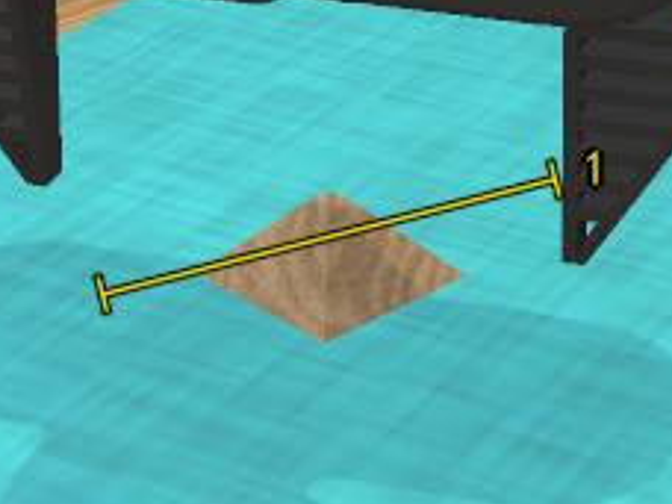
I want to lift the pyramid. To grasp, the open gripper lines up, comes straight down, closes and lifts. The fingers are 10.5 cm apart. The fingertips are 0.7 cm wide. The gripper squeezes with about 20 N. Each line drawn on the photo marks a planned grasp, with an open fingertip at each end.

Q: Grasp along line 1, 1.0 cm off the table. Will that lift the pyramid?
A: No.
